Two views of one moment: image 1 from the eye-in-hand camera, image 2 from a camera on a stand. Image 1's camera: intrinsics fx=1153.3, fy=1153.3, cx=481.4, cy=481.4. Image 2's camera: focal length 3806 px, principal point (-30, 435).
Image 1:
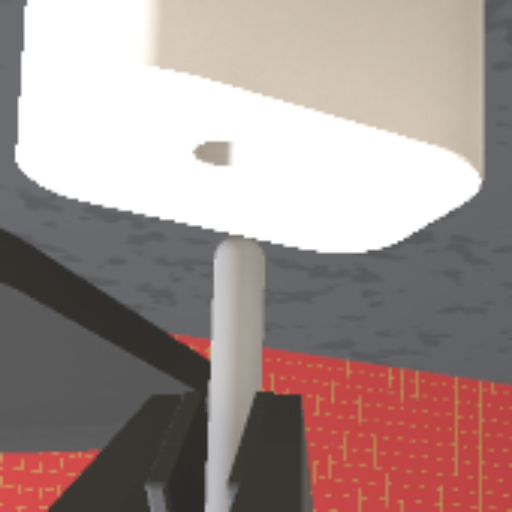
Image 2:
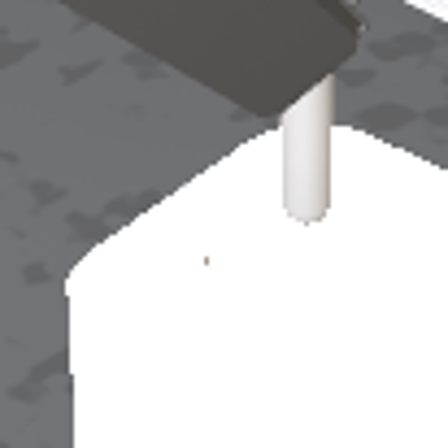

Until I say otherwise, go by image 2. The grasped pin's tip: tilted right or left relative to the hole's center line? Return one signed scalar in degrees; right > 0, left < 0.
0.0
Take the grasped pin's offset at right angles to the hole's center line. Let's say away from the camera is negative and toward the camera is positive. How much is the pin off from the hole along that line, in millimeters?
+1 mm
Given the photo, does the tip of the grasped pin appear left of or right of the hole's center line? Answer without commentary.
Right
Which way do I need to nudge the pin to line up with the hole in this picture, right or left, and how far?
Left, 9 mm
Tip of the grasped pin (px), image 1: (240, 237)
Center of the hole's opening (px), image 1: (228, 155)
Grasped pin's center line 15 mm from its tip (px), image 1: (236, 353)
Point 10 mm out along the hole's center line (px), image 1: (225, 236)
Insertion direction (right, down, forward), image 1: [0.00, -0.99, 0.15]
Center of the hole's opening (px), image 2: (236, 259)
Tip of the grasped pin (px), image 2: (306, 219)
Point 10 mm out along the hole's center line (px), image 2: (234, 194)
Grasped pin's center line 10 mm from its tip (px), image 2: (306, 153)
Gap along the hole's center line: 7 mm
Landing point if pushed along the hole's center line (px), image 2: (307, 264)
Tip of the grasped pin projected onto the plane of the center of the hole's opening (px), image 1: (242, 186)
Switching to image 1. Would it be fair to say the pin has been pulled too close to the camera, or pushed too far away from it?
pushed
